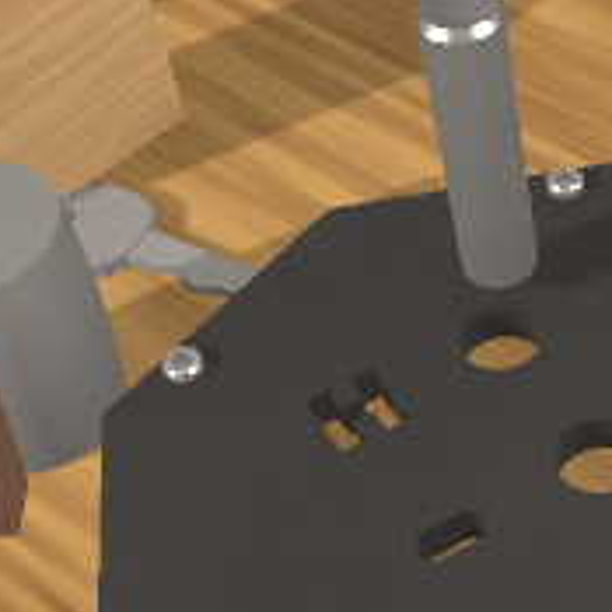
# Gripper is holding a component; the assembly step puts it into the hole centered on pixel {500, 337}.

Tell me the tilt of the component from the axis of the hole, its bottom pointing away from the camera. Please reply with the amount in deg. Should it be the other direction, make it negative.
+2
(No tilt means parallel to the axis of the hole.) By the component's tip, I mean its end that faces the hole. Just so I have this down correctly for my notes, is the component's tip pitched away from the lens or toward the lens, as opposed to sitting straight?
Away
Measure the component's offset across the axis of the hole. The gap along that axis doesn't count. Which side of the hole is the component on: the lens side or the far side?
the far side
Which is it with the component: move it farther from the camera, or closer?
Move it closer to the camera, 10 mm.
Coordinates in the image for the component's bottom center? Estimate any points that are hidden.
[500, 264]
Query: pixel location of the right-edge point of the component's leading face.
[530, 260]
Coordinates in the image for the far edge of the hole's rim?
[496, 307]
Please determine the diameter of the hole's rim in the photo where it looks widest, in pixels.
84
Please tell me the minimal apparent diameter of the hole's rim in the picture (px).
61
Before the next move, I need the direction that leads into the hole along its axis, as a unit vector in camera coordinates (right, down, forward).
[0.08, 0.64, 0.76]
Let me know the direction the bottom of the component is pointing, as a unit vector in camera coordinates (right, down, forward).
[0.10, 0.61, 0.79]
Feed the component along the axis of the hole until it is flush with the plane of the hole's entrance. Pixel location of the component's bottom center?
[503, 286]
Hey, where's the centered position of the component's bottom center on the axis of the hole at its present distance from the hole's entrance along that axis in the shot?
[497, 316]
